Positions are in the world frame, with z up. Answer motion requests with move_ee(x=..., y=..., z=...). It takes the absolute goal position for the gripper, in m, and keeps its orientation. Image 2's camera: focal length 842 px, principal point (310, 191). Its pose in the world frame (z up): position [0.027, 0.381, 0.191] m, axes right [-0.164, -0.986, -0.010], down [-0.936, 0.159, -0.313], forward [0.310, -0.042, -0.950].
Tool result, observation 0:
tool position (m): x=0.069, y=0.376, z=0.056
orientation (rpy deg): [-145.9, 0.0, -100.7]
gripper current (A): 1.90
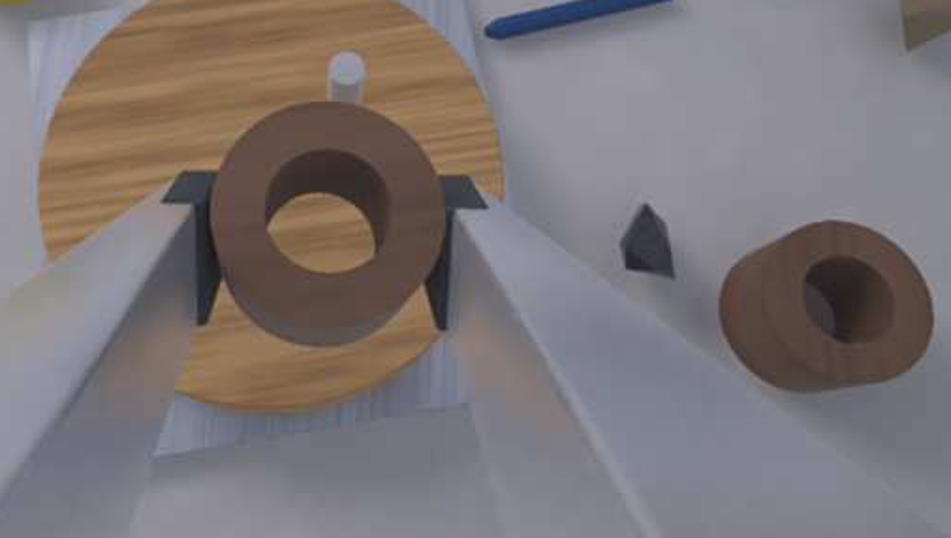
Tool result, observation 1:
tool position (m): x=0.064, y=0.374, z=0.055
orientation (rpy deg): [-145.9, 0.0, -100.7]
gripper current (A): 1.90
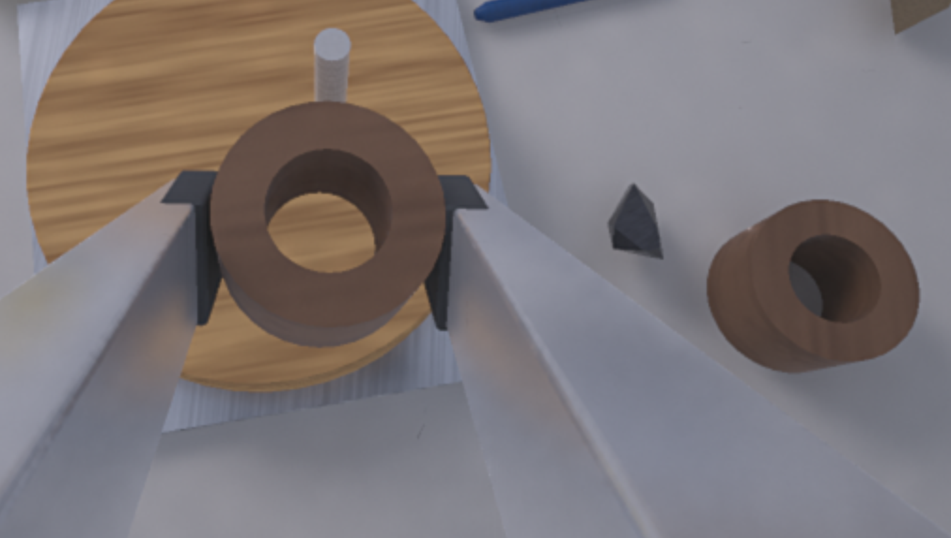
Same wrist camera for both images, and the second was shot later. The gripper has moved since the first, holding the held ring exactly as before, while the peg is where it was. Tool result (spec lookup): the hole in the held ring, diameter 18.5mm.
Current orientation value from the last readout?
[-145.9, 0.0, -100.7]

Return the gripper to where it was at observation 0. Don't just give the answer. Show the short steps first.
Now at x=0.064, y=0.374, z=0.055
Move by x=0.005, y=0.002, z=0.001
x: 0.064 + 0.005 = 0.069
y: 0.374 + 0.002 = 0.376
z: 0.055 + 0.001 = 0.056
Answer: move_ee(x=0.069, y=0.376, z=0.056)
